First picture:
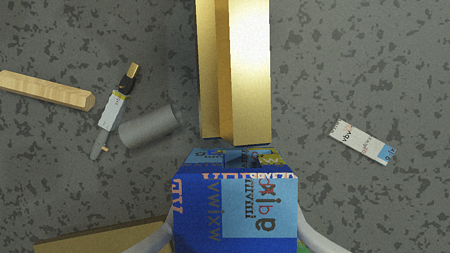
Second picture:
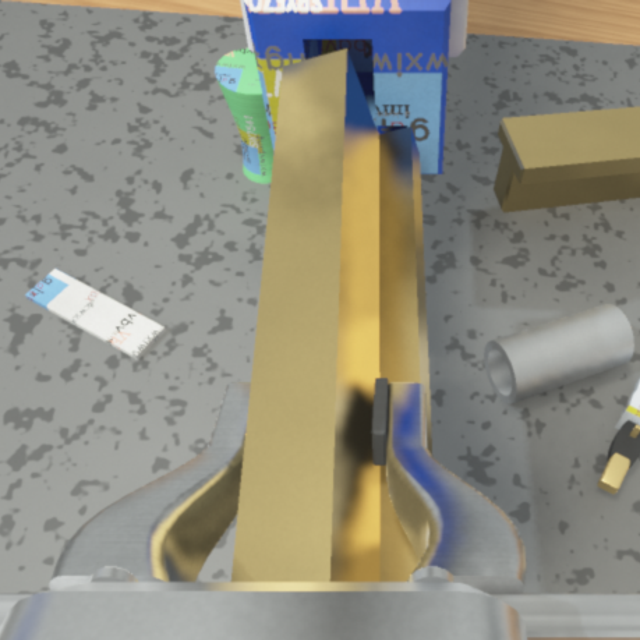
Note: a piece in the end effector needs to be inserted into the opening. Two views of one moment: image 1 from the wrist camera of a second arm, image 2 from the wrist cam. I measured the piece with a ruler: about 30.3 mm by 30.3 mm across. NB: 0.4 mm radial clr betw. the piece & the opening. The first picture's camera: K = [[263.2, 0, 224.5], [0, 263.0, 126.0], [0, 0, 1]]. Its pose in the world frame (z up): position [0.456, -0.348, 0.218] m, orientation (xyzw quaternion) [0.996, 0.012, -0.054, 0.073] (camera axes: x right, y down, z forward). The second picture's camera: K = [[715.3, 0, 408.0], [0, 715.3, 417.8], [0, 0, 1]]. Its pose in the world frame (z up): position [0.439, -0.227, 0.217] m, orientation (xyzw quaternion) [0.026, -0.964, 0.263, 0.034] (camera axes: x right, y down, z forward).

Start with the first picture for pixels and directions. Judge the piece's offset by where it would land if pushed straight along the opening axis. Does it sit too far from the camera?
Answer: No.
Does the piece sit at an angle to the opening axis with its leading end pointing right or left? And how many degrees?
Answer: right, 1 degree
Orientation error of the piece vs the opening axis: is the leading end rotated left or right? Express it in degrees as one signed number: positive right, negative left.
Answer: 1
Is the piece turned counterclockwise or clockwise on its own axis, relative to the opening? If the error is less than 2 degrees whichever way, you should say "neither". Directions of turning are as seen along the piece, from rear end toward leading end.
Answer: counterclockwise
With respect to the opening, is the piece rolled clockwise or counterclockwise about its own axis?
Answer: counterclockwise
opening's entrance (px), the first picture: [240, 157]
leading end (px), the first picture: [240, 140]
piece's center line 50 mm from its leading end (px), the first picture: [236, 16]
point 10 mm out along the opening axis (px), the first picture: [240, 135]
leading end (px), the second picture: [339, 113]
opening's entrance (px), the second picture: [343, 101]
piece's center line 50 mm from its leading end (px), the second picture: [332, 283]
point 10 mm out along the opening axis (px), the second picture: [341, 129]
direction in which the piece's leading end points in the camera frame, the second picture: [-0.02, -0.87, 0.49]
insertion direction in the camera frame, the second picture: [0.00, -0.87, 0.49]
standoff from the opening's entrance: 8.2 mm
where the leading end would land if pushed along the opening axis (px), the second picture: [340, 90]
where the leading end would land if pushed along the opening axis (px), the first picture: [241, 159]
